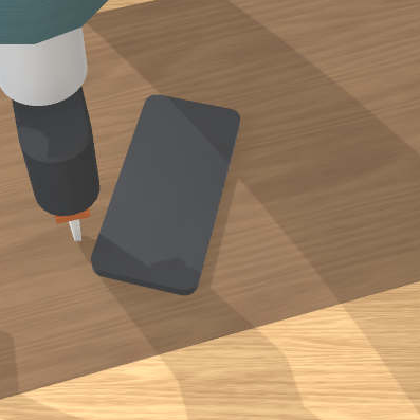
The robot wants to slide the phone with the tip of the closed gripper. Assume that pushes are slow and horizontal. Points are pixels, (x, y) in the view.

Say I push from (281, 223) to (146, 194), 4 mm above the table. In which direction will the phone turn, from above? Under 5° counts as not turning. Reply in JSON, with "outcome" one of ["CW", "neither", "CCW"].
{"outcome": "CW"}

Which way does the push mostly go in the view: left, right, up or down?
left
